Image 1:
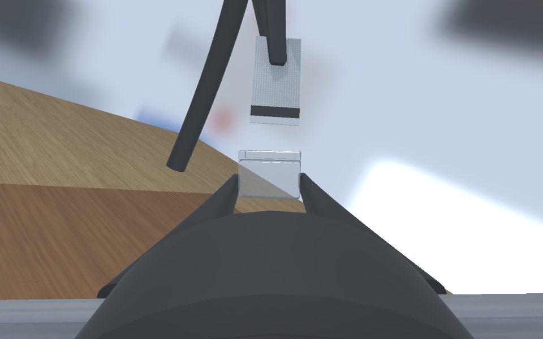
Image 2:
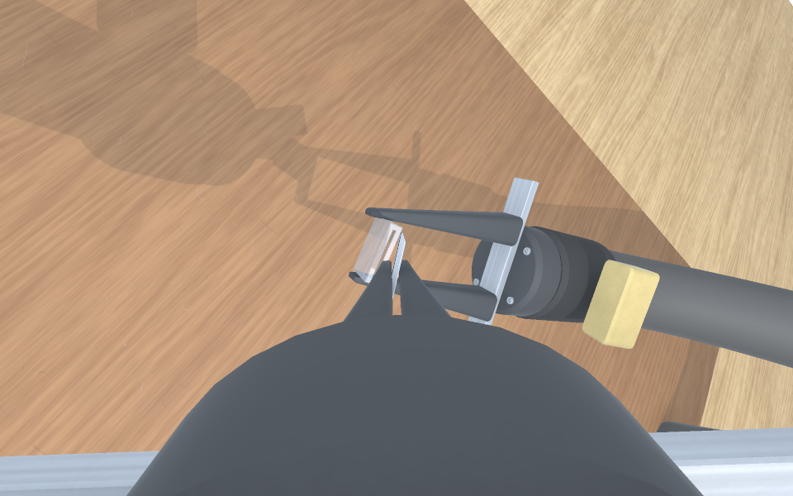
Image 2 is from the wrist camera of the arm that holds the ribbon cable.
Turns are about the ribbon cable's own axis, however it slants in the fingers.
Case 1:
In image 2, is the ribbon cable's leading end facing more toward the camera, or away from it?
Away
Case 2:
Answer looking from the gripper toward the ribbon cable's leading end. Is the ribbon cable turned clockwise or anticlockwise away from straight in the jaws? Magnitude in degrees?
Clockwise, 15°
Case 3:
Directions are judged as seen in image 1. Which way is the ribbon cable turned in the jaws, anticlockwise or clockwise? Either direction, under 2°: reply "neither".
Anticlockwise
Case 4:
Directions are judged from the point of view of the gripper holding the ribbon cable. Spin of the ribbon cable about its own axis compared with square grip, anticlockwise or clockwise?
Clockwise
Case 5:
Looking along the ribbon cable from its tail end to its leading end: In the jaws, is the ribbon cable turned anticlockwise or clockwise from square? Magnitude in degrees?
Clockwise, 15°
